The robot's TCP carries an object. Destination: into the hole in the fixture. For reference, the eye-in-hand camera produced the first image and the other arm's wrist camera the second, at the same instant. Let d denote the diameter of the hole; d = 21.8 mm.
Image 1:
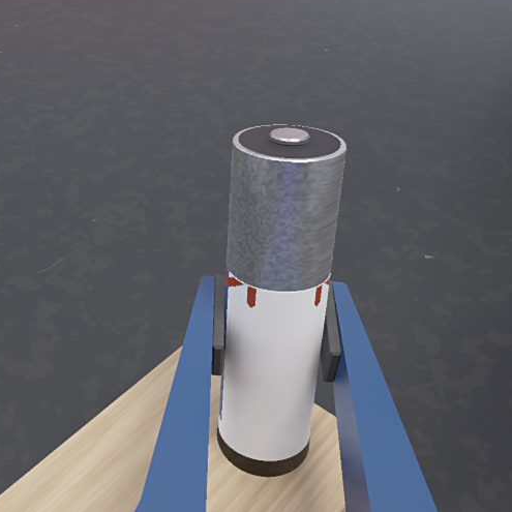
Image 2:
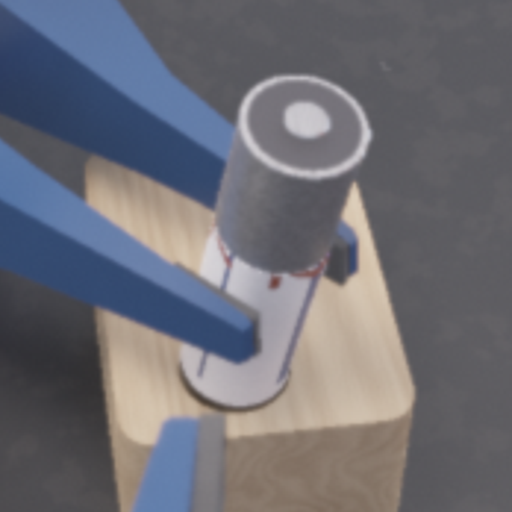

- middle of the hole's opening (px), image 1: (263, 435)
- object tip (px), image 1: (263, 428)
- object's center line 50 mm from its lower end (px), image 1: (280, 236)
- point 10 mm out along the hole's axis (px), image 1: (266, 408)
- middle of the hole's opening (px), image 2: (234, 369)
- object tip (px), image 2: (234, 359)
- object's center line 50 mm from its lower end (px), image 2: (282, 200)
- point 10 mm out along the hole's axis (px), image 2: (235, 335)
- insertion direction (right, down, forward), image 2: [0.01, 0.67, 0.75]
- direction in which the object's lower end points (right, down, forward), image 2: [-0.13, 0.56, 0.82]
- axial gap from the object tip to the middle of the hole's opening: 3 mm
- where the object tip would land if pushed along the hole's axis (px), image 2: (234, 369)
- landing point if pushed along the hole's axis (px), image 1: (262, 435)
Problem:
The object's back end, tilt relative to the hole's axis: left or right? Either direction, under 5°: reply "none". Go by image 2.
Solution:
right
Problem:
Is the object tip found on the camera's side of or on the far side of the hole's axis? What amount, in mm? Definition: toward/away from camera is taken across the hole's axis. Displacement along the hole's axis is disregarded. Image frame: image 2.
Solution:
0 mm
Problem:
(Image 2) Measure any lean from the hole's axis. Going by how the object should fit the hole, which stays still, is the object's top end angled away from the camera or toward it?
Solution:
The top end is angled 7 degrees toward the camera.
